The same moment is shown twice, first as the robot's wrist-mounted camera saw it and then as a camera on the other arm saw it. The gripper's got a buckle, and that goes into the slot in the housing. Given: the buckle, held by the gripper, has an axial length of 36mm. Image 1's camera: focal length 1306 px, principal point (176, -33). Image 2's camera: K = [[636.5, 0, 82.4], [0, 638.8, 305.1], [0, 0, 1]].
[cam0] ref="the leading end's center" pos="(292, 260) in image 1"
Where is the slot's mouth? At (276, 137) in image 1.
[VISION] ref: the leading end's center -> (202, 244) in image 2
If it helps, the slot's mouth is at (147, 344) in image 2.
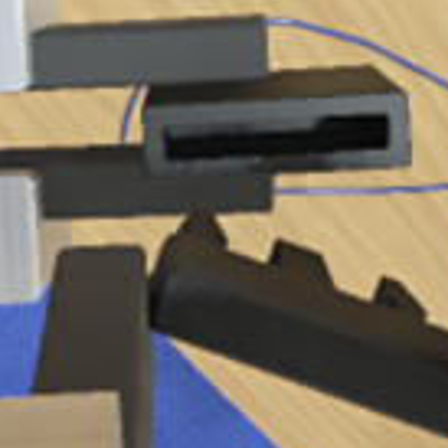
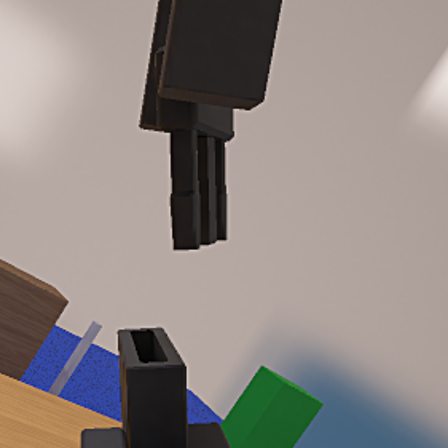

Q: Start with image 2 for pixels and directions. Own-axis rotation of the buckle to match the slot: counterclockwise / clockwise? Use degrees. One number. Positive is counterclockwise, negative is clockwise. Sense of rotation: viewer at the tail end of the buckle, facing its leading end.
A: +23
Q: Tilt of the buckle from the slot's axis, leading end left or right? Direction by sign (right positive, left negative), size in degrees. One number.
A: 0
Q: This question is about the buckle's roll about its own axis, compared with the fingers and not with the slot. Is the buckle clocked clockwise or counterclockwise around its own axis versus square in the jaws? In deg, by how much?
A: Clockwise, 23 deg
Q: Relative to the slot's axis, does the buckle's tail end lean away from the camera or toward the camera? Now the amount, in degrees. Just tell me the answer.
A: 0 deg
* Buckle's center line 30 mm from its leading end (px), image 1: (315, 337)
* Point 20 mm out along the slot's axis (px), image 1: (287, 163)
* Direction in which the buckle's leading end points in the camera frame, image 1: [0.01, -0.04, 1.00]
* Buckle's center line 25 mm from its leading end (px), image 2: (199, 118)
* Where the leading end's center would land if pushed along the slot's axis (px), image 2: (205, 341)
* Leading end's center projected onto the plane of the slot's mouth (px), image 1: (281, 223)
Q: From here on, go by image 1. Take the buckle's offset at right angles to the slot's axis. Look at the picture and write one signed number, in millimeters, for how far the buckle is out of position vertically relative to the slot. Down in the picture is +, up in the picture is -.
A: +12.1 mm
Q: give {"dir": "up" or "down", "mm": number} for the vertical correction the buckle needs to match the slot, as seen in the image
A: {"dir": "up", "mm": 12.1}
